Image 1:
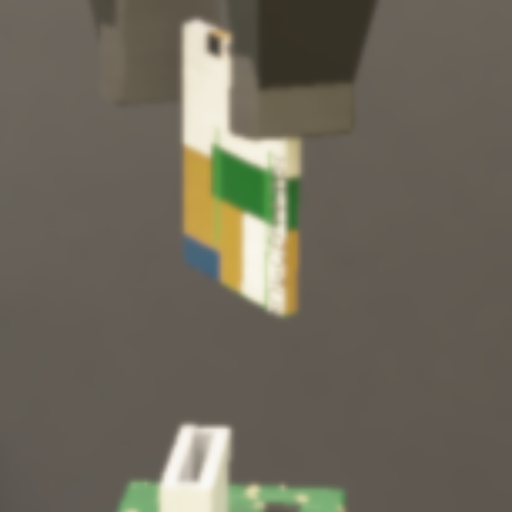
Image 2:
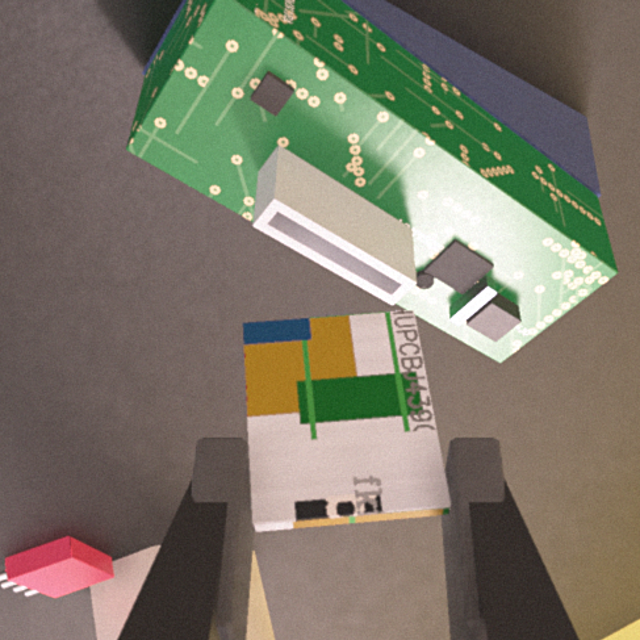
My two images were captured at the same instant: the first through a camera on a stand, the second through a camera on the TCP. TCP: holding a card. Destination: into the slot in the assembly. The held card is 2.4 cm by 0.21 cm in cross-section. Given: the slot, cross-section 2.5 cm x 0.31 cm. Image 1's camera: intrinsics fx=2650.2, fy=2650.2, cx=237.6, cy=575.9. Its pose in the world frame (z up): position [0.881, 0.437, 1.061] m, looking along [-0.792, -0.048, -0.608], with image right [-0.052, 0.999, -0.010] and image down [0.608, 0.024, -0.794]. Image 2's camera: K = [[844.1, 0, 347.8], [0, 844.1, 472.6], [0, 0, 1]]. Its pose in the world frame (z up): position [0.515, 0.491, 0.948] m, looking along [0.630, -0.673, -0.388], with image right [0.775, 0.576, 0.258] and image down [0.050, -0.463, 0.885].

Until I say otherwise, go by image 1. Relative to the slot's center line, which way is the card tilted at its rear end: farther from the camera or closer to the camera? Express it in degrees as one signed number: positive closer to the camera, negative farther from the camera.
7.1

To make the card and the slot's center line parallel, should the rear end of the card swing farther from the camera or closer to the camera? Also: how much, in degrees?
Farther, 7.1°

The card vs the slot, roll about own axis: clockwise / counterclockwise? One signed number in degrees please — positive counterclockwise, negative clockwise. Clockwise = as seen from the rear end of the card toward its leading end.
36.6

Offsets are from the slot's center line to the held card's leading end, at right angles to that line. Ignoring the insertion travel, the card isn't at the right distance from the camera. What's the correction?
Bring it closer to the camera.

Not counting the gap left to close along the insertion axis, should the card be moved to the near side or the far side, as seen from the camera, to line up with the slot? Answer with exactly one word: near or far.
near
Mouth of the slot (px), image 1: (196, 456)
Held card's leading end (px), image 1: (238, 287)
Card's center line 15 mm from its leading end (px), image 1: (239, 175)
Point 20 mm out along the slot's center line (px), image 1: (197, 305)
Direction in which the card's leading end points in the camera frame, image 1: [-0.02, 0.90, 0.43]
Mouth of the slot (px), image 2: (337, 255)
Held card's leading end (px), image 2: (328, 320)
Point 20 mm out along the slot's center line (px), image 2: (336, 345)
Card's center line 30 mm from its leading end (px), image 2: (350, 505)
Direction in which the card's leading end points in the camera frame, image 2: [-0.10, -0.85, 0.52]
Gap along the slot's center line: 21.5 mm
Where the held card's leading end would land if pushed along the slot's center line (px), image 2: (330, 221)
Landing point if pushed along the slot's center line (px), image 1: (235, 447)
